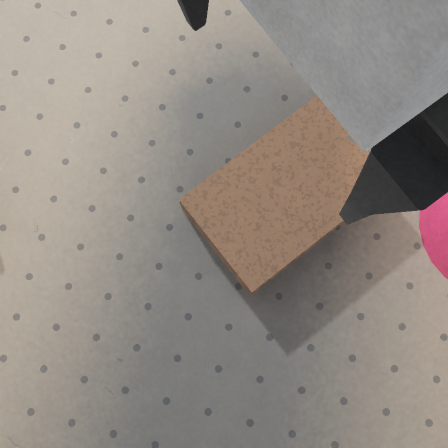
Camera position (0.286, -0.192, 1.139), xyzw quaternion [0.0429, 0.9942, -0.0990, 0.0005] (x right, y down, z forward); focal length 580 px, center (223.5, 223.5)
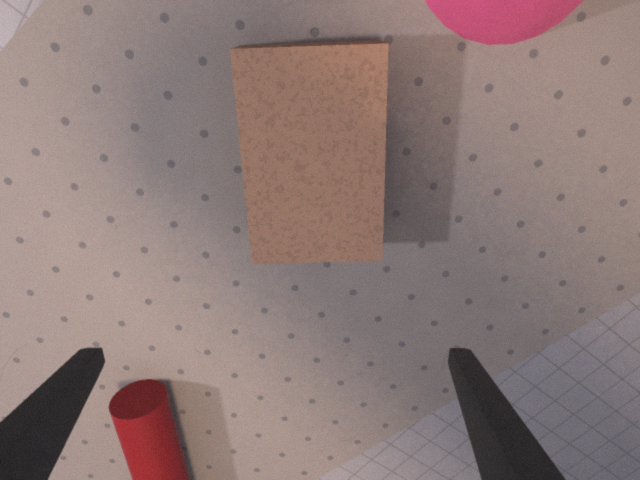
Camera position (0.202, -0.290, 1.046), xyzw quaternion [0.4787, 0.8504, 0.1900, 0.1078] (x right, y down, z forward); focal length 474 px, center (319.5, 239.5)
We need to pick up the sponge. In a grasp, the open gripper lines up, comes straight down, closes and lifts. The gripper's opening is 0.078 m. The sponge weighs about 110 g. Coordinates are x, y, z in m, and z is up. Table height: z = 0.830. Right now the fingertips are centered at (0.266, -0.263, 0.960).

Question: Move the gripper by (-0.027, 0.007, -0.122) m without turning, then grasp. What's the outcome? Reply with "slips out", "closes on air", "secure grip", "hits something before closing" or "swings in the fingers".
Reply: hits something before closing

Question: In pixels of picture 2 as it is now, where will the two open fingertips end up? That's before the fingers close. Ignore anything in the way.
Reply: (254, 141) and (431, 141)

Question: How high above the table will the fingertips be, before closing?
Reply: 0.008 m

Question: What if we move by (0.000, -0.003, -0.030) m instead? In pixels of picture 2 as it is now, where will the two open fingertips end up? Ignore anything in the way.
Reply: (139, 281) and (414, 281)

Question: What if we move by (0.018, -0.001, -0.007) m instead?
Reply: (85, 382) and (393, 383)

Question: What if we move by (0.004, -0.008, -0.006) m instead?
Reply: (77, 334) and (405, 334)

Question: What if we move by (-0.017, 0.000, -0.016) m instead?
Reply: (154, 266) and (474, 266)
